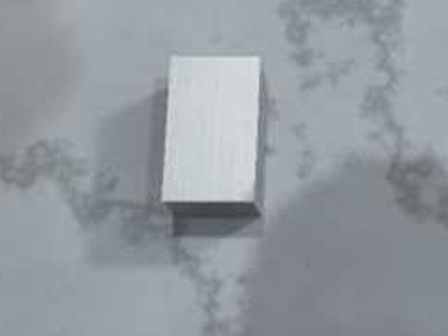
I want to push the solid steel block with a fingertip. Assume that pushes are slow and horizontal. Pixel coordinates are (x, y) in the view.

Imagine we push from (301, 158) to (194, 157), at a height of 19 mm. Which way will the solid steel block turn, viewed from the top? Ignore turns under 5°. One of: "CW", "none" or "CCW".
CW
